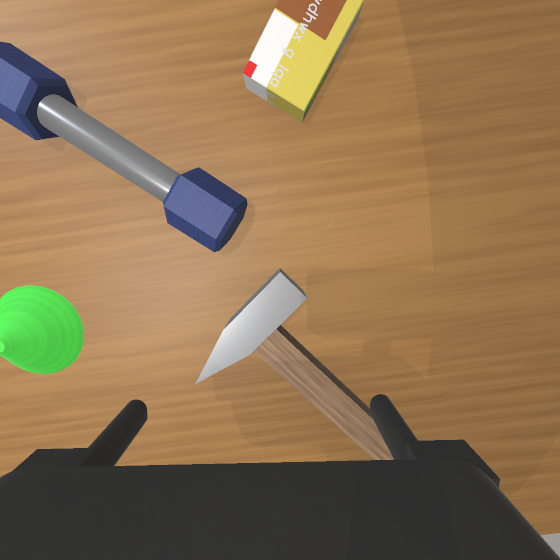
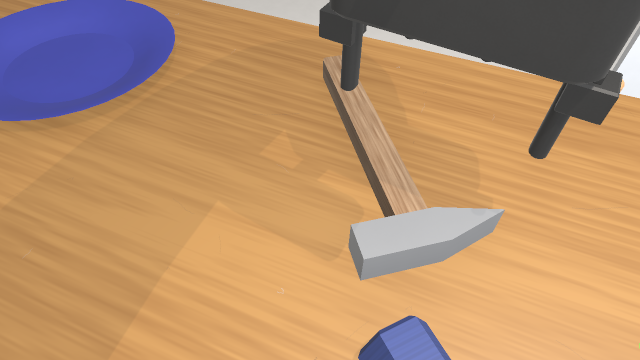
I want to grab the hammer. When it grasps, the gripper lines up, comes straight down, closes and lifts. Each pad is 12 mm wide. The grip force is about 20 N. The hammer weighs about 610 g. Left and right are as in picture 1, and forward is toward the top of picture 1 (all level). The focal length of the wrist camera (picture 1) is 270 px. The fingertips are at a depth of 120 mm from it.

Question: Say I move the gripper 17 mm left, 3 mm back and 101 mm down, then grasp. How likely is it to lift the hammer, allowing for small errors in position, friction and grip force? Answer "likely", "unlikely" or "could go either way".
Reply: could go either way
